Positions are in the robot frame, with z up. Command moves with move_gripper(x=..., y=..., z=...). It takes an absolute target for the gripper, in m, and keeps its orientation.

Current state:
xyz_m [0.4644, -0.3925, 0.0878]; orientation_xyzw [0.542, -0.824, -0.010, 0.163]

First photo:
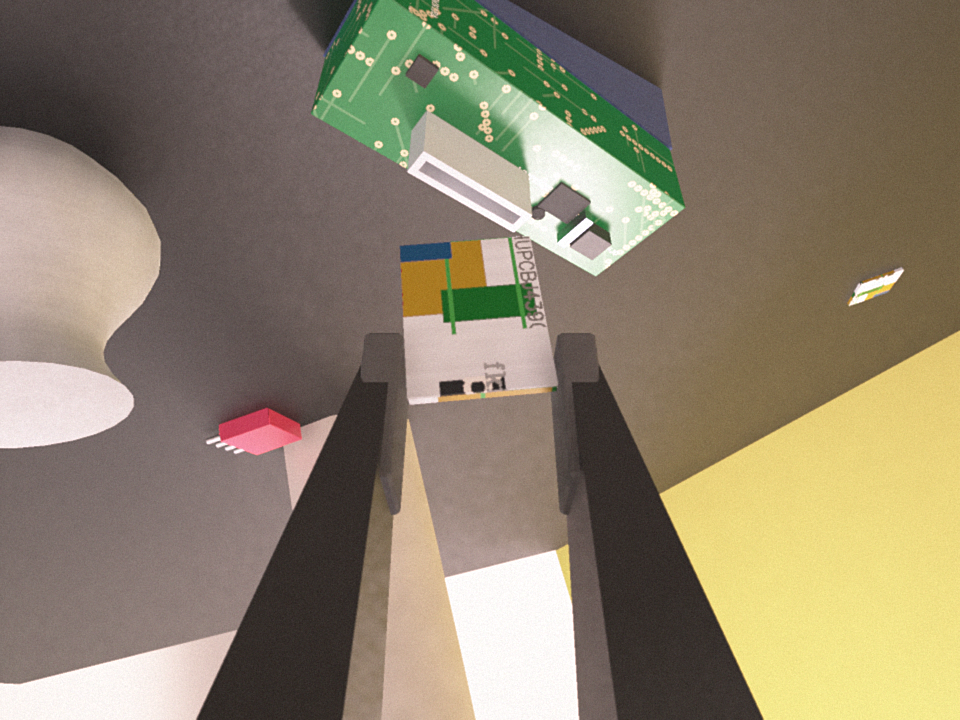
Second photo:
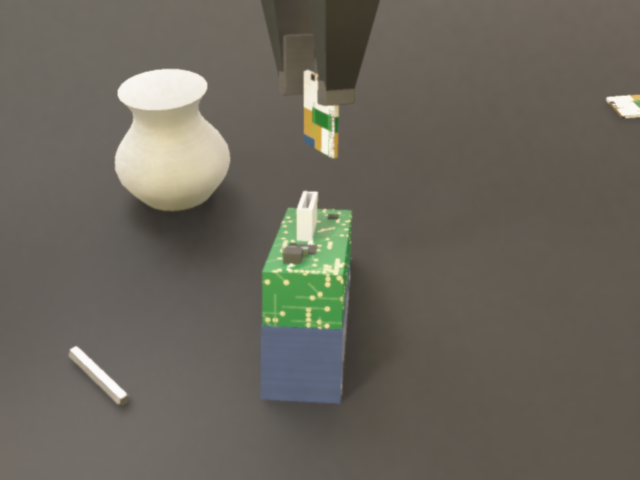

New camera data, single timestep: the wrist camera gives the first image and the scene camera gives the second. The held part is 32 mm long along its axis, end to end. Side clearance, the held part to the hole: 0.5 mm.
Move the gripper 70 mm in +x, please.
move_gripper(x=0.5344, y=-0.3925, z=0.0878)
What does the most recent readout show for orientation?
[0.542, -0.824, -0.010, 0.163]
